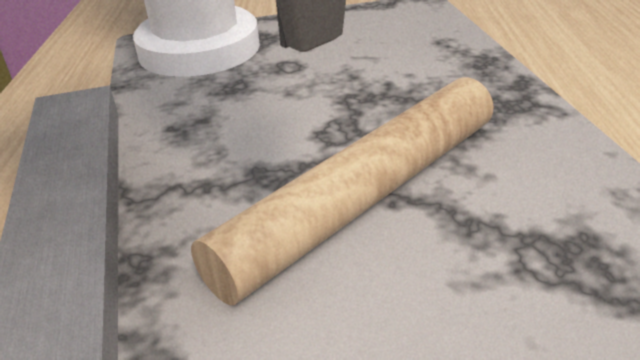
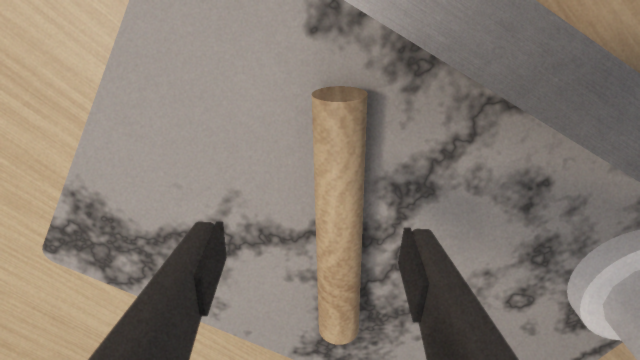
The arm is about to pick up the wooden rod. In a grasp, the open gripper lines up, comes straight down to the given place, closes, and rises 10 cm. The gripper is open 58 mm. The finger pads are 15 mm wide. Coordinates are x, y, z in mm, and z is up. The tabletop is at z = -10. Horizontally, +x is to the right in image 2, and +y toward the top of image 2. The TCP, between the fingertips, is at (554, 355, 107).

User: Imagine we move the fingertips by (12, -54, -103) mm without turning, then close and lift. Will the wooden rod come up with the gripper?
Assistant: Yes.

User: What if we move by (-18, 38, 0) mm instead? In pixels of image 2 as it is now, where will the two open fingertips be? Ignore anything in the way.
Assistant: (146, 132) and (350, 139)

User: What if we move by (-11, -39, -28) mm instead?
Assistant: (223, 273) and (355, 277)

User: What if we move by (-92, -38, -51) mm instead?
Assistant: (70, 238) and (188, 242)

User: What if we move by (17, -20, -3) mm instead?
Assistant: (281, 281) and (441, 285)

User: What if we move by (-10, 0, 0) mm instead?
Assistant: (193, 239) and (368, 245)

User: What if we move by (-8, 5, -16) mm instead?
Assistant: (211, 201) and (371, 207)

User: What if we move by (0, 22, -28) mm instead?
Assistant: (235, 145) and (392, 150)

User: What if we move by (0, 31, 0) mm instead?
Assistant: (213, 154) and (410, 161)
